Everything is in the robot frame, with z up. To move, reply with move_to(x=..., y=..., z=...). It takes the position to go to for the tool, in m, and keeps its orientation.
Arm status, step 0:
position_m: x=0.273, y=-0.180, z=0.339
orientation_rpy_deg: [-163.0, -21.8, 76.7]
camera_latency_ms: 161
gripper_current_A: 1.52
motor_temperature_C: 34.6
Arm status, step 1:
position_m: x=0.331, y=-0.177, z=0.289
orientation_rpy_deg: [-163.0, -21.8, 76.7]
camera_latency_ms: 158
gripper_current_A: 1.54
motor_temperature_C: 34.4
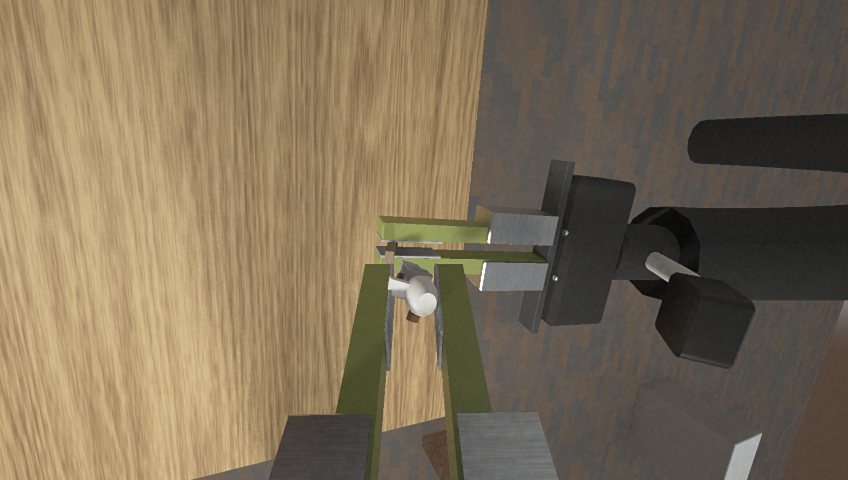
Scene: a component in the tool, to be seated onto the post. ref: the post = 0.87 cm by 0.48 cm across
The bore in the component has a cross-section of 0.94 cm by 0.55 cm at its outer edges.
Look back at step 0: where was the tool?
x=0.273, y=-0.180, z=0.339
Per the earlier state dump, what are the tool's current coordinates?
x=0.331, y=-0.177, z=0.289
